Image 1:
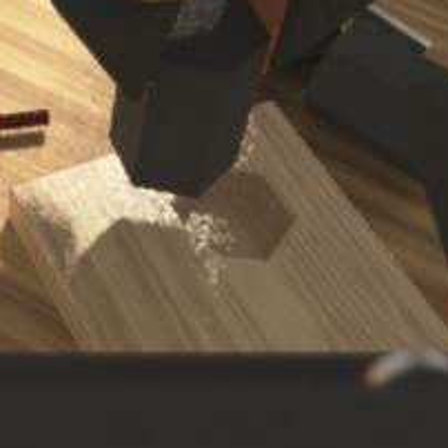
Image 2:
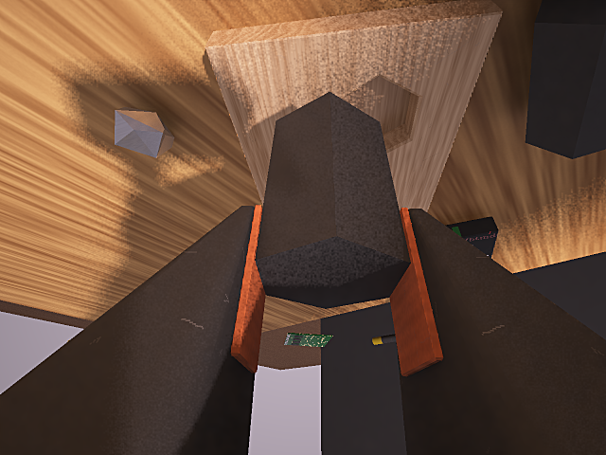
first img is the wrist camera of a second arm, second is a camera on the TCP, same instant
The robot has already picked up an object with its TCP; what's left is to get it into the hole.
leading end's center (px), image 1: [172, 148]
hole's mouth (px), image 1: [234, 210]
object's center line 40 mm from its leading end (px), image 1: [198, 29]
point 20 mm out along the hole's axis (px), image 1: [249, 161]
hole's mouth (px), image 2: [374, 123]
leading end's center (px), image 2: [326, 146]
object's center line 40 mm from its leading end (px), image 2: [329, 273]
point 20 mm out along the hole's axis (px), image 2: [381, 161]
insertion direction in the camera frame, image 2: [0.02, -0.82, 0.58]
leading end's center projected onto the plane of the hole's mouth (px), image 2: [325, 103]
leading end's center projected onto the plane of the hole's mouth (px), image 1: [160, 204]

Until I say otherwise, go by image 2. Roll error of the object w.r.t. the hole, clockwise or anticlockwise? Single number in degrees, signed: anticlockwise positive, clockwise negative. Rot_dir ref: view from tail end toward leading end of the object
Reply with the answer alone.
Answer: -6

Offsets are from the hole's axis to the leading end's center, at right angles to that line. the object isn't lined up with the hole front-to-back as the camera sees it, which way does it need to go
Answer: back, away from the camera

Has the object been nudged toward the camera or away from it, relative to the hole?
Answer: Toward it

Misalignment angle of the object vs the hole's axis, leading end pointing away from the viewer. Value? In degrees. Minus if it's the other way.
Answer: 0

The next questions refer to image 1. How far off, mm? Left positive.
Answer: 18.6 mm

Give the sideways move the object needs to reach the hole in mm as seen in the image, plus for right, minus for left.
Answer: +18.6 mm
